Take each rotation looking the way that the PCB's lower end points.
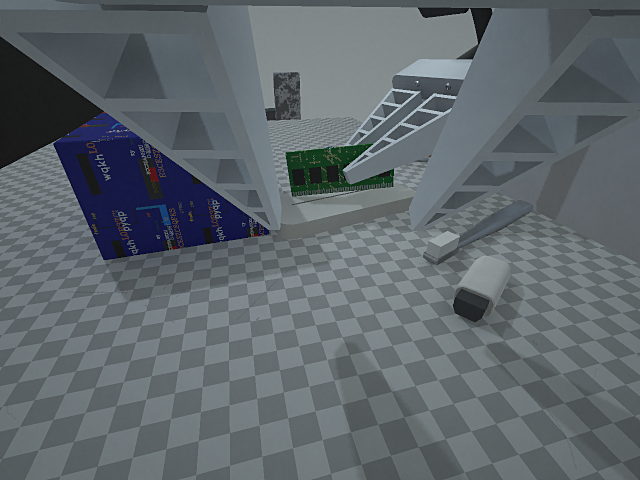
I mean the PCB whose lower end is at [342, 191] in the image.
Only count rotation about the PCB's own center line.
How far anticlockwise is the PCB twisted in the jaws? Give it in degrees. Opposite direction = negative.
-27
